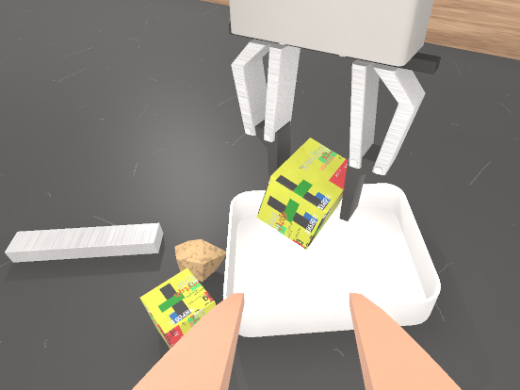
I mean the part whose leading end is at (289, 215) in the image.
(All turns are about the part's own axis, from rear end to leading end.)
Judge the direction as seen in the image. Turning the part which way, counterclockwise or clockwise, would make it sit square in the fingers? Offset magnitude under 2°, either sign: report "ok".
counterclockwise
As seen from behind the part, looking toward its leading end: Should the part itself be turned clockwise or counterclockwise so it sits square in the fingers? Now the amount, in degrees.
clockwise, 17°
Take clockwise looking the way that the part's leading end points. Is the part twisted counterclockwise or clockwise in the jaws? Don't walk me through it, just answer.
counterclockwise
